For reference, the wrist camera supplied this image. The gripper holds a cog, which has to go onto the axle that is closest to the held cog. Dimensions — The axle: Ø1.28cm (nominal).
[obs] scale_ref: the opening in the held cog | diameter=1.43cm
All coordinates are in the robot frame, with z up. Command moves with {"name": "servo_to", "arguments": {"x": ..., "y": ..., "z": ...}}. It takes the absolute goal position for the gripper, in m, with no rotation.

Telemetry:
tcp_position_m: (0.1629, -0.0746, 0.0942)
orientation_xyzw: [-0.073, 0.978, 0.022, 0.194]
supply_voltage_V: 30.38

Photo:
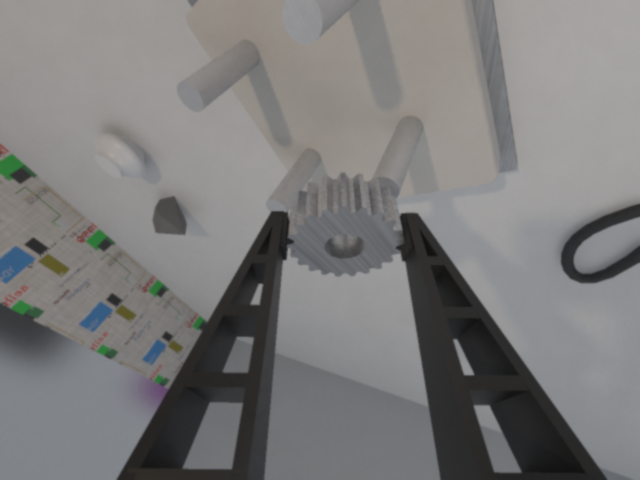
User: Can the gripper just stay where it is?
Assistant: {"name": "servo_to", "arguments": {"x": 0.1629, "y": -0.0746, "z": 0.0942}}
